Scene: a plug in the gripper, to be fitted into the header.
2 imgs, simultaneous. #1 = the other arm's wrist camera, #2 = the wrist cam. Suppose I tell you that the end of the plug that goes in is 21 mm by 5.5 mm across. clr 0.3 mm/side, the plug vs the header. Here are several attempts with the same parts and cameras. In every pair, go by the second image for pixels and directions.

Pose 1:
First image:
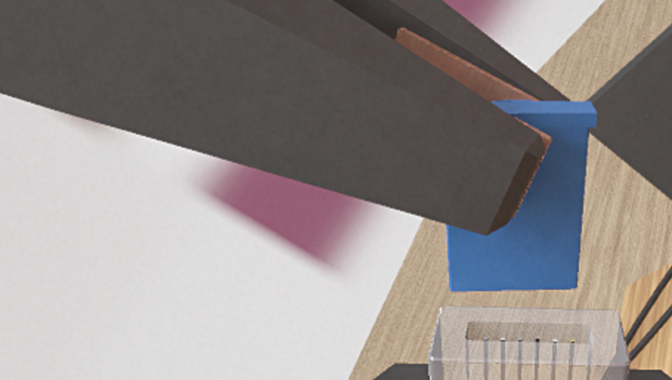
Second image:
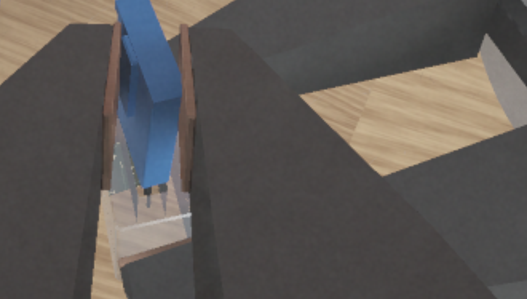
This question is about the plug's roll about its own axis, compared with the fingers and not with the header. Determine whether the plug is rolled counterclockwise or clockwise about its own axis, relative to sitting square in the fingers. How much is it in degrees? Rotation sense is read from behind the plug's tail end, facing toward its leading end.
19° counterclockwise
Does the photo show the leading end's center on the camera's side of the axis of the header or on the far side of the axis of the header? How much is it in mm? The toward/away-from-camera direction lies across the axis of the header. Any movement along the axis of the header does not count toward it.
3.2 mm to the camera's side
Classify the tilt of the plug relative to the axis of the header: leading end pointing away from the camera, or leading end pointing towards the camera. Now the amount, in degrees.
1° towards
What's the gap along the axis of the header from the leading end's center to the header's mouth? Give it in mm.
8.7 mm

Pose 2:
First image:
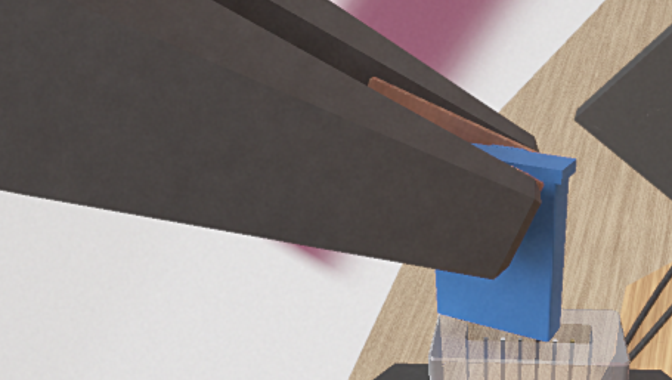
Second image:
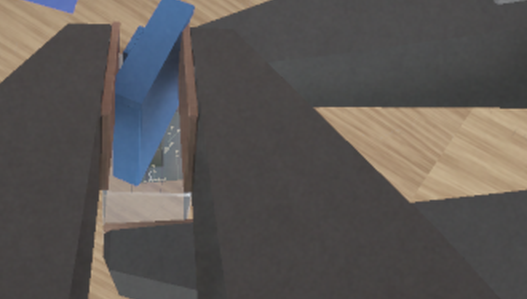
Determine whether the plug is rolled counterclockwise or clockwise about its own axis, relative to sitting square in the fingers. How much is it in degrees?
23° clockwise
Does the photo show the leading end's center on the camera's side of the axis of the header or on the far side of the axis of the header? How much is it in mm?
5.4 mm to the camera's side
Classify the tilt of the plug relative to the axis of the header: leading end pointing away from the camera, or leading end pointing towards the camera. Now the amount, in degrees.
0°
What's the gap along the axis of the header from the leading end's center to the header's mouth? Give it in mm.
2.0 mm

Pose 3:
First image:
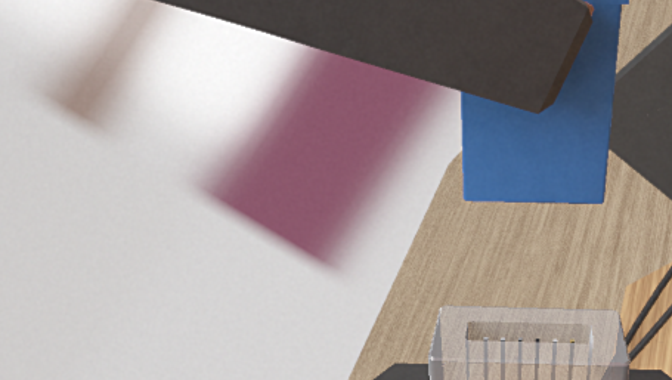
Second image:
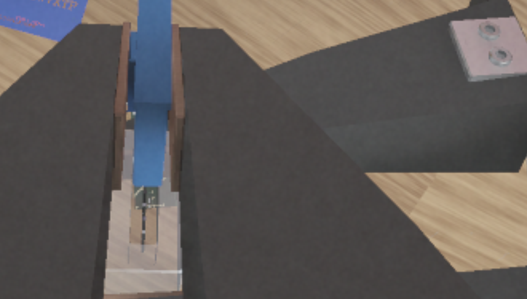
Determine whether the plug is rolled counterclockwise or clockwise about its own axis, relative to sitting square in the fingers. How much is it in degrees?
0°
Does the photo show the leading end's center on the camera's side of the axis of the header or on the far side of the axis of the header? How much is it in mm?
0.0 mm
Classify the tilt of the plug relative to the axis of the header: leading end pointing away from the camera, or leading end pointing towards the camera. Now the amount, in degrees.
0°
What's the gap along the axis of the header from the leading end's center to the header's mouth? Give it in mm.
24.5 mm
